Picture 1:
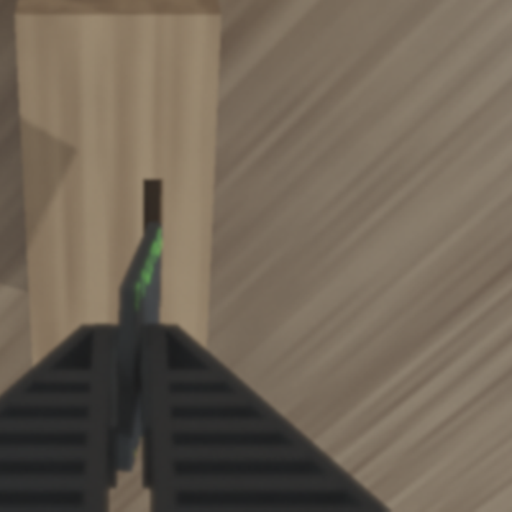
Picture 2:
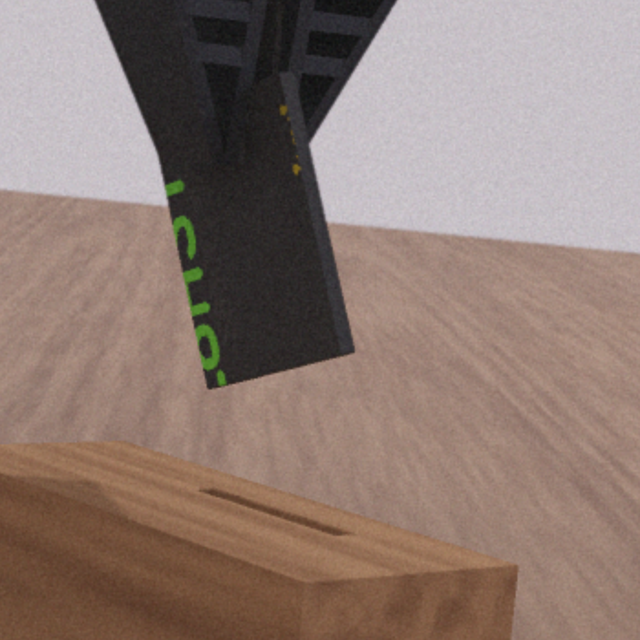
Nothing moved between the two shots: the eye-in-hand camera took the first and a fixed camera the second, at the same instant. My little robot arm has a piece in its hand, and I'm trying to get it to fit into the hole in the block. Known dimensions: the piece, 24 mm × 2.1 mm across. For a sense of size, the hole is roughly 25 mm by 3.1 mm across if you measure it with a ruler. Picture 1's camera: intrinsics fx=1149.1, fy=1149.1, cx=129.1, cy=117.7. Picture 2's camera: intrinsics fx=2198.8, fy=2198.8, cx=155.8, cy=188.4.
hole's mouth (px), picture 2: (270, 510)
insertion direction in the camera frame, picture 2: [-0.10, 0.99, 0.05]

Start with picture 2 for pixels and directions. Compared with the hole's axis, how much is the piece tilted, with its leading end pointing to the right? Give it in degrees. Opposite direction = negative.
18
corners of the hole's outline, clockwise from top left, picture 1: (143, 179), (162, 179), (160, 305), (142, 305)

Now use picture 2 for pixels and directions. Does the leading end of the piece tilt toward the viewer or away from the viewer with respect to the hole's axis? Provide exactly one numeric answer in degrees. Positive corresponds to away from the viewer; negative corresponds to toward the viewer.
-9

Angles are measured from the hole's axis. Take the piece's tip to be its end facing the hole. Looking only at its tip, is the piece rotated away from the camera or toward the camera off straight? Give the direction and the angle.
Toward the camera, 9°
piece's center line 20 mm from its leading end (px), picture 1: (137, 347)
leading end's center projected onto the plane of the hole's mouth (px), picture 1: (151, 240)

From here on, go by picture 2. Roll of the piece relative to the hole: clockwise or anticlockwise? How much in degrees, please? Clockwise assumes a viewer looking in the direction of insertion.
0°
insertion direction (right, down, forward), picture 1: [0.00, -0.48, 0.88]
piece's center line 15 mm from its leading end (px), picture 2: (251, 243)
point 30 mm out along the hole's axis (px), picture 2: (297, 247)
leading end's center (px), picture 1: (153, 299)
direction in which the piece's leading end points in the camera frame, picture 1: [0.13, -0.17, 0.98]
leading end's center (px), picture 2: (279, 372)
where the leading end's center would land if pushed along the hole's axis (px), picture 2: (265, 508)
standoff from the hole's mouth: 15.7 mm
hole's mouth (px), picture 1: (151, 244)

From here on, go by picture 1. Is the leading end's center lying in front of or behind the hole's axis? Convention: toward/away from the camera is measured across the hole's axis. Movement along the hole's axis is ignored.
in front

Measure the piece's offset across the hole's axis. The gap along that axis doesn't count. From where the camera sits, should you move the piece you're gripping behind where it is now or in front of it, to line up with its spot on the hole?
Behind
